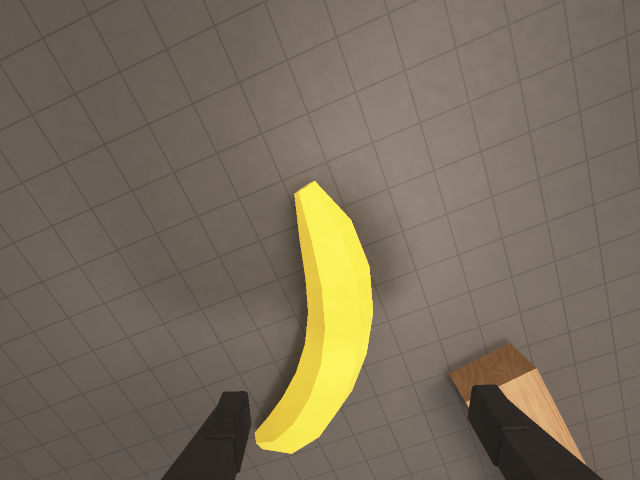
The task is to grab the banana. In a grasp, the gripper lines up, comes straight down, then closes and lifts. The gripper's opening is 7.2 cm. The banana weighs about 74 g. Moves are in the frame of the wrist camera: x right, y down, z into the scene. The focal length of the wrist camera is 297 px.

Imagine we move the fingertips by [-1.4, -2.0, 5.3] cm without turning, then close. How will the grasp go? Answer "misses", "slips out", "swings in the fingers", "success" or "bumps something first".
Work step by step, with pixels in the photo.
Open fingertips: [246, 310] and [388, 306]
Their height above the table: 0.7 cm
Way in: clear.
The fingers overlap it by 2.0 cm from their tips.
Width at the pads: 3.2 cm
Once gripped, the pads press on it head-on.
Weight: about 74 g
Center of mass: [322, 345], 2.1 cm horizontally from the middle of where it's gripped
The pads can hold that.
Answer: success
